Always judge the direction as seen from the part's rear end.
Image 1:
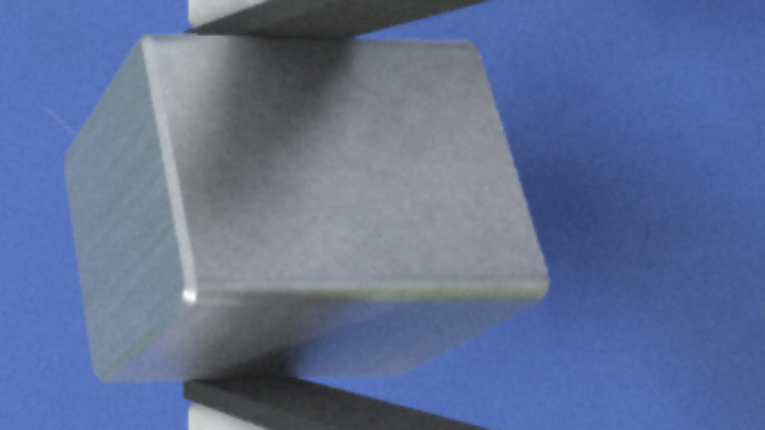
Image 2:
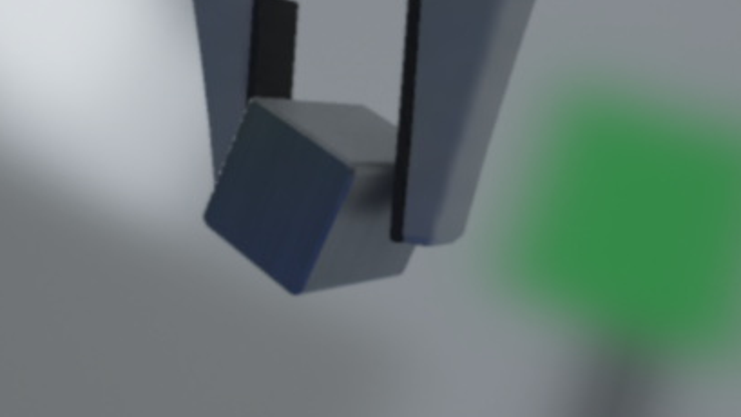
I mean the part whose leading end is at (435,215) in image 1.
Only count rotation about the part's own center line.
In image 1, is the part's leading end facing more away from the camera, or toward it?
Away
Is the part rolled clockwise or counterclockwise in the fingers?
Counterclockwise
